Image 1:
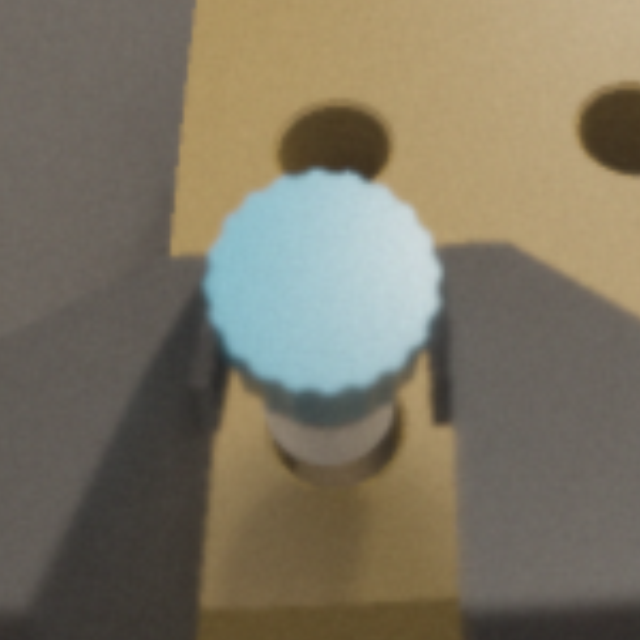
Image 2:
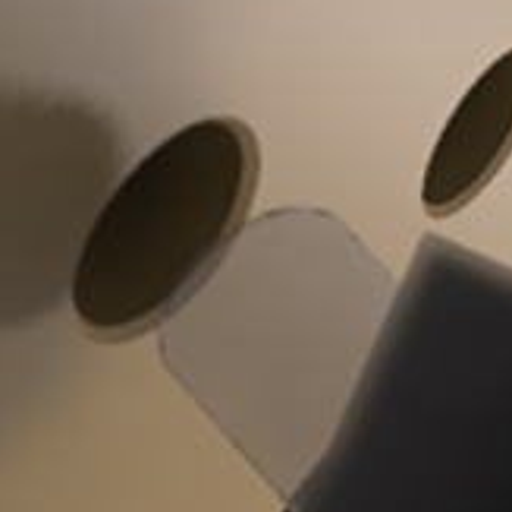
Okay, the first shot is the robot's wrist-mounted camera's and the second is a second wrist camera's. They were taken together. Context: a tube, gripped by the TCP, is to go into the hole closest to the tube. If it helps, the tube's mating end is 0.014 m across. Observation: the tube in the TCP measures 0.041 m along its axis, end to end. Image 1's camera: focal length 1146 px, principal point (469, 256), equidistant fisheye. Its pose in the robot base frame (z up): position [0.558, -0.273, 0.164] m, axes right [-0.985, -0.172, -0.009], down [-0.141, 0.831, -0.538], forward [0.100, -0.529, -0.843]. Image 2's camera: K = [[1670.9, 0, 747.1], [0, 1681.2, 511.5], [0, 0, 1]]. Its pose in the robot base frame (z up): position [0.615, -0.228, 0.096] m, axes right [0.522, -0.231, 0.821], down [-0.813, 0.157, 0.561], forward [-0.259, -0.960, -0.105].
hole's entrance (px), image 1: (335, 425)
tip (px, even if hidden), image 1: (328, 403)
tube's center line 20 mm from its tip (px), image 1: (325, 353)
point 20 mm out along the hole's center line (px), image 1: (313, 341)
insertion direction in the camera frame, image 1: [0.01, 0.54, 0.84]
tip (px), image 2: (249, 287)
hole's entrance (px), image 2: (170, 232)
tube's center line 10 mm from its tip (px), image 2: (349, 397)
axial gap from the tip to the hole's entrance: 6 mm
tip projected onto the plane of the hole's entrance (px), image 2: (169, 231)
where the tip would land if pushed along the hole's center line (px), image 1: (334, 426)
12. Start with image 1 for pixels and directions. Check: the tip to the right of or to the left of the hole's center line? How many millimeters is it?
0 mm
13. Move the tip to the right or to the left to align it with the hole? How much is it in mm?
0 mm
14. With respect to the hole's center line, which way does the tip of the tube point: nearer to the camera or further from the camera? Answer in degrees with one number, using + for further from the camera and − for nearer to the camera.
13
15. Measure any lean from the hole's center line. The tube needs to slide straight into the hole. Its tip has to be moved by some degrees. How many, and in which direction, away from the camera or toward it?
13 degrees, toward the camera.
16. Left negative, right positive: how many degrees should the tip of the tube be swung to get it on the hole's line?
3°
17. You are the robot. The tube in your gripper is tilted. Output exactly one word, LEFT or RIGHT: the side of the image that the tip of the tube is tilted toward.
LEFT
